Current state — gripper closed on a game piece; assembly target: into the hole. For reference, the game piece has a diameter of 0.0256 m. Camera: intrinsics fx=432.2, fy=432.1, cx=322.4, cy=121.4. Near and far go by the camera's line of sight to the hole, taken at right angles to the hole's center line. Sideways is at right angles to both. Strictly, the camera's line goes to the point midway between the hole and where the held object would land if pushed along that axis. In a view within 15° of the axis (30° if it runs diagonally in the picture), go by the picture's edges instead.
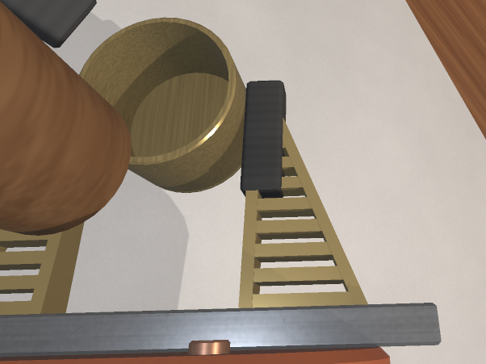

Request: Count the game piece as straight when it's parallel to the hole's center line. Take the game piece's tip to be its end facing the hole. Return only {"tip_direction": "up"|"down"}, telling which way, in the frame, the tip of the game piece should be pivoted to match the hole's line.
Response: {"tip_direction": "up"}
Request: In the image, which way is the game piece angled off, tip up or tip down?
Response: Tip down
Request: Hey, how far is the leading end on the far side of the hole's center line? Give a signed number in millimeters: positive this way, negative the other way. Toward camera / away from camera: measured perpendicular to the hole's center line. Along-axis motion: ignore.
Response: 3.5
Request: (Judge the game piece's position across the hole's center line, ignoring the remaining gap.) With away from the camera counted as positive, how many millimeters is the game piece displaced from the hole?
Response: 3.5 mm
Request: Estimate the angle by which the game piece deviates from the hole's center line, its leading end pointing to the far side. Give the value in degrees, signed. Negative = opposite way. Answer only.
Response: 1
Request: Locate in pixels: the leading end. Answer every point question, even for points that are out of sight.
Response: [57, 160]
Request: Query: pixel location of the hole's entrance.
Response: [154, 85]
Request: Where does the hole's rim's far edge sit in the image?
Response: [101, 49]
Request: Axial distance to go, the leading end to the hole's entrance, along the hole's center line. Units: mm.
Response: 1.1 mm
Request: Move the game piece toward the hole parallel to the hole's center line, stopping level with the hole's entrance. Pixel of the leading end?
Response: [60, 162]
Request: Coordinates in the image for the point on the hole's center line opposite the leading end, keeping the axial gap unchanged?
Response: [152, 82]
